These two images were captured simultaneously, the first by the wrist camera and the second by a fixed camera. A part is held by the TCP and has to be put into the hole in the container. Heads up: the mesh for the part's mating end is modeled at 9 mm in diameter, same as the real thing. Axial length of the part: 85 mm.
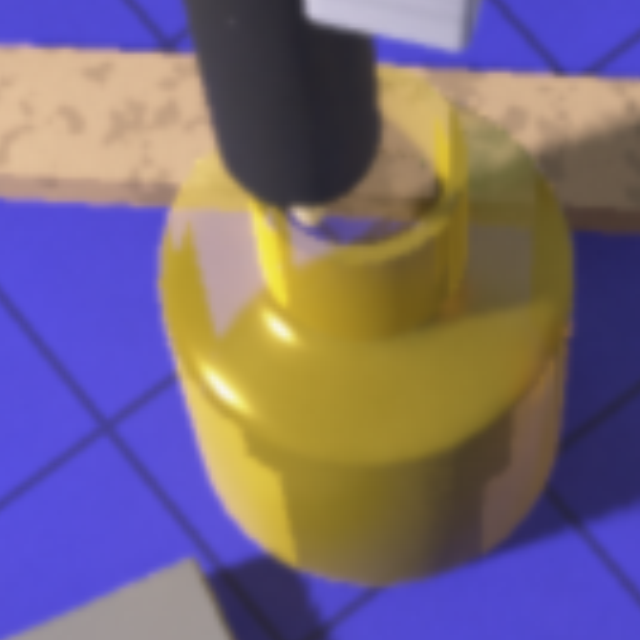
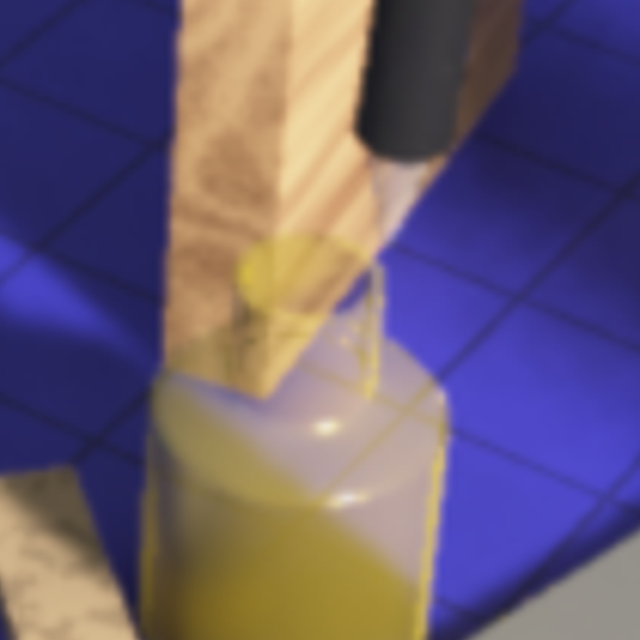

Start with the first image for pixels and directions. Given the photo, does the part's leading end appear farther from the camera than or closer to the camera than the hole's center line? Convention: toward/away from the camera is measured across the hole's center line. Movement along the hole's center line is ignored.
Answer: closer
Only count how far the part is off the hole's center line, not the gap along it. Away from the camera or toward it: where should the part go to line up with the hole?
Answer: Away from it
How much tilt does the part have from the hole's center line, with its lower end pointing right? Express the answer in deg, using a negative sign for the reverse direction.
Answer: 0
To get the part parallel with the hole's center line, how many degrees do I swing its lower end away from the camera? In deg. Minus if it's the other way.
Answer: -3
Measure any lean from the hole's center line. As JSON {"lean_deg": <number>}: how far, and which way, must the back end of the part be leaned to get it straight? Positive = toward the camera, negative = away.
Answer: {"lean_deg": -3}
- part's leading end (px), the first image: (311, 215)
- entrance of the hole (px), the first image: (356, 160)
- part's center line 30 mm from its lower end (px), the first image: (287, 61)
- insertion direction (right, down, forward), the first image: [0.00, 0.29, 0.96]
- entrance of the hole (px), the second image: (309, 277)
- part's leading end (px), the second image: (384, 240)
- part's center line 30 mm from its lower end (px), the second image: (415, 55)
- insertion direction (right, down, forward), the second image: [0.00, 0.78, 0.63]
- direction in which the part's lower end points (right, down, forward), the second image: [-0.06, 0.78, 0.62]
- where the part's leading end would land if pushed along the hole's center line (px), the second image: (380, 282)
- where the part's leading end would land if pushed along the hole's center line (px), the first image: (316, 251)
